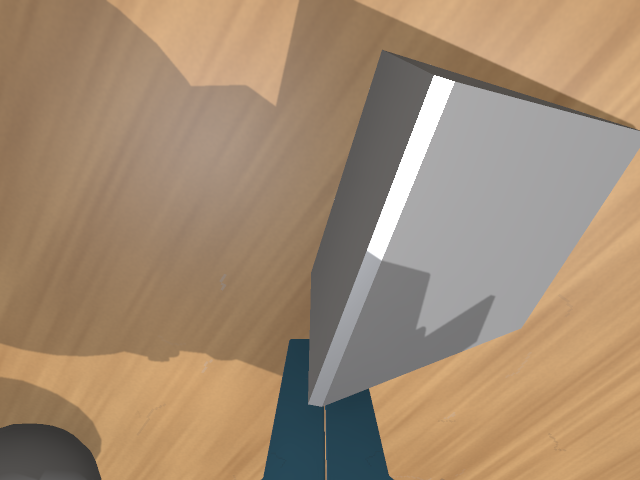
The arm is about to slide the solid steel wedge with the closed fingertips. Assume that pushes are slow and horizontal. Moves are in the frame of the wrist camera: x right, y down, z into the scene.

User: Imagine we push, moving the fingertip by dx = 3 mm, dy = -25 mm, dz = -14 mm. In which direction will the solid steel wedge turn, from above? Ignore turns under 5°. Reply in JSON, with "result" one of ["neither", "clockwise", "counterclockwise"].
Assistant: {"result": "clockwise"}
